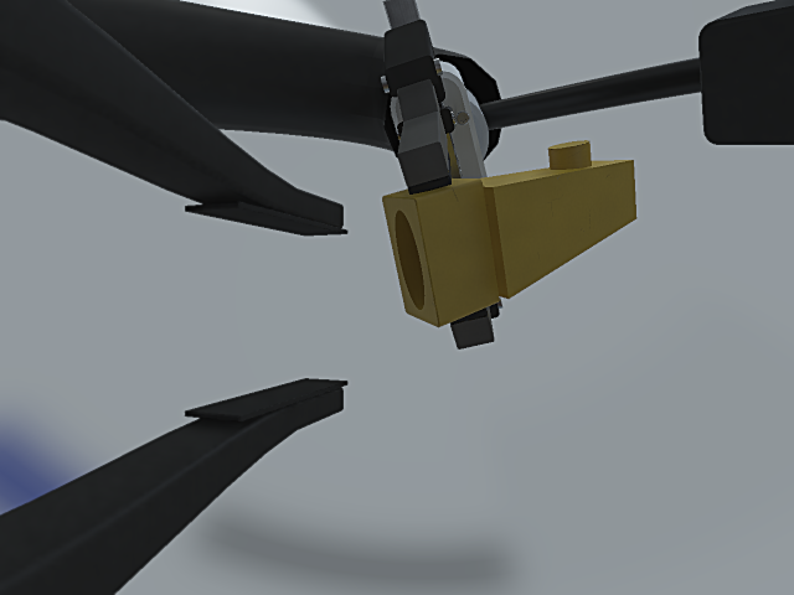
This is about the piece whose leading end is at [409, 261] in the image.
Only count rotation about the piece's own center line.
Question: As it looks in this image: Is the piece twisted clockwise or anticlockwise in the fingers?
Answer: Anticlockwise
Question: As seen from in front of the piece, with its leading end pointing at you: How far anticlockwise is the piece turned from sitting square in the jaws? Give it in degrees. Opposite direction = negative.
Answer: 2
